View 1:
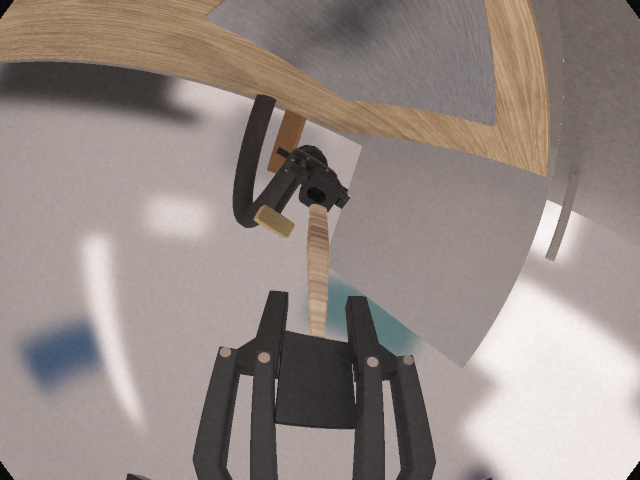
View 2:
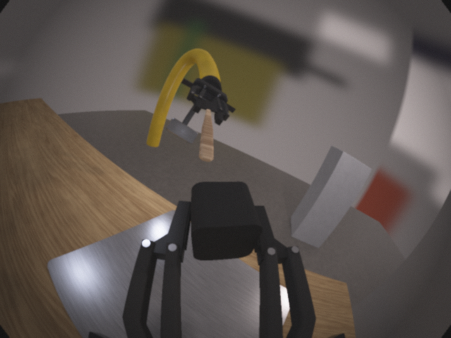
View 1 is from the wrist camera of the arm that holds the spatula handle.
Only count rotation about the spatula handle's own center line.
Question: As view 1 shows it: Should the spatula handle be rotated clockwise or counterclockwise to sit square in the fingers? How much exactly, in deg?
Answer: Counterclockwise, 15 degrees
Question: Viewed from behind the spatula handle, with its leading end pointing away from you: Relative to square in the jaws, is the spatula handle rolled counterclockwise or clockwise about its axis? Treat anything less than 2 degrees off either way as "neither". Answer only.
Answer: Clockwise
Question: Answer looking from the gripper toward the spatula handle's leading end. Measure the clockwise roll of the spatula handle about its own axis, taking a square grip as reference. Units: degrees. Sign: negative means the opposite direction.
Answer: 15
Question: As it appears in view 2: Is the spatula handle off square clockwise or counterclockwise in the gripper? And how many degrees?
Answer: Counterclockwise, 15 degrees
